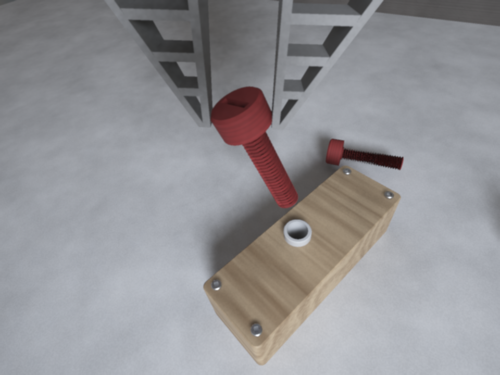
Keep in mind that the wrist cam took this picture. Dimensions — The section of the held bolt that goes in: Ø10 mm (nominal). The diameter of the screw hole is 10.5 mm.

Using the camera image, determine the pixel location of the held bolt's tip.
x=287, y=199

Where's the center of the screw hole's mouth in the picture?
x=297, y=230

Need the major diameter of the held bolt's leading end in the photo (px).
22 px

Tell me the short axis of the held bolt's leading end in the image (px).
16 px

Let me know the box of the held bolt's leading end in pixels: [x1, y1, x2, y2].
[277, 190, 298, 208]

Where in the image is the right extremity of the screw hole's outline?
x=308, y=230

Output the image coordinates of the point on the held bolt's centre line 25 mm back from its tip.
x=265, y=159

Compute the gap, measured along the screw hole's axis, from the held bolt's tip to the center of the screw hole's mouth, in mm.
25.7 mm

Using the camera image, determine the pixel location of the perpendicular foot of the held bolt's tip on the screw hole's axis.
x=299, y=197

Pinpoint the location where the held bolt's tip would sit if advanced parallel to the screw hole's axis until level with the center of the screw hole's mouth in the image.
x=287, y=232

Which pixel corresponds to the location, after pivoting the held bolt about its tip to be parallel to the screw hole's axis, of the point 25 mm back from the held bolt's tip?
x=287, y=156

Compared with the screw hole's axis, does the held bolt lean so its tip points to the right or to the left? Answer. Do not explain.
Right

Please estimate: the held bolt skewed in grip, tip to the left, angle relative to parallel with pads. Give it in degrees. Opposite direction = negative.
-25.7

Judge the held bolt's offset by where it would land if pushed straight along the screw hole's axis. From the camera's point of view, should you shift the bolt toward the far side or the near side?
The far side

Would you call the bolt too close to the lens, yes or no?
Yes
